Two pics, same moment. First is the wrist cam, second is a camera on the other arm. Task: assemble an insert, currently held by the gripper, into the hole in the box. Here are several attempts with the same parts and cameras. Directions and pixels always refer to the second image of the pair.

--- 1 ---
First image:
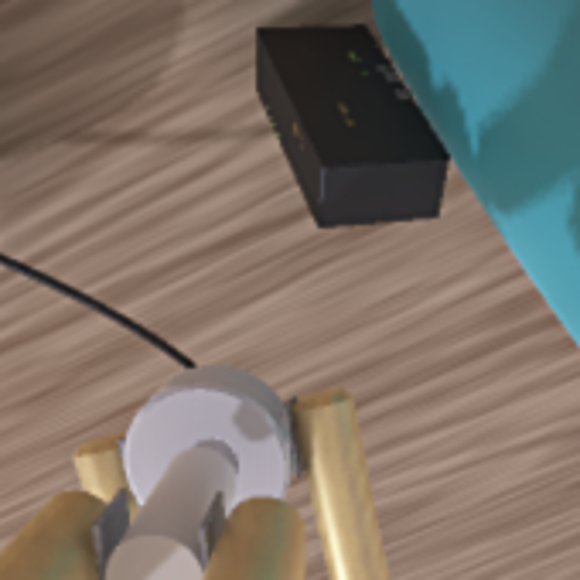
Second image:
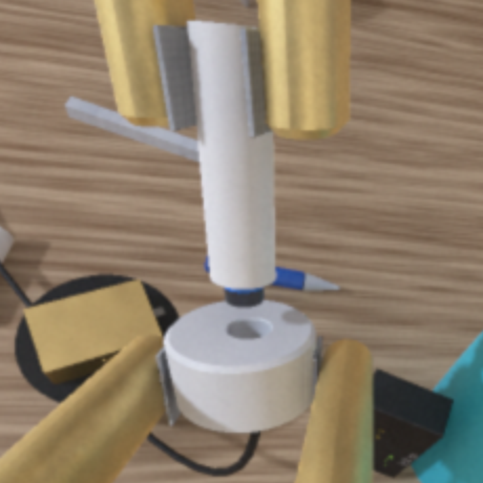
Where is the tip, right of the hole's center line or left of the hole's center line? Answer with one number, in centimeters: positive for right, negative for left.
-0.04
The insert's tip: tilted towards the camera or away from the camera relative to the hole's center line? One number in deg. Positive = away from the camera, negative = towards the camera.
-1
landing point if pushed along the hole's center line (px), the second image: [247, 327]

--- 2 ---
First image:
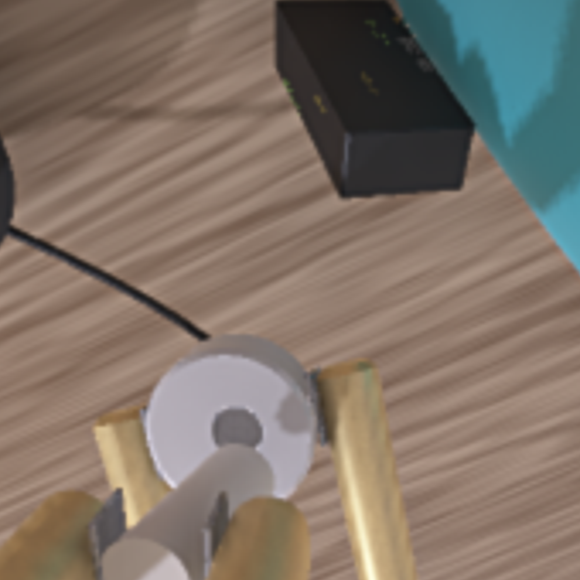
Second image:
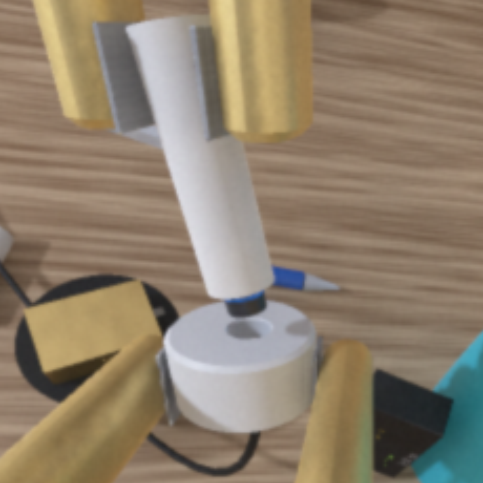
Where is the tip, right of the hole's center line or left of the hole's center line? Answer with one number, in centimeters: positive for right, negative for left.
0.01
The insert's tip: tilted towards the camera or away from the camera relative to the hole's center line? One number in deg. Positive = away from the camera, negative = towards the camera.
-4
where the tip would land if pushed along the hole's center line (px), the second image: [251, 340]
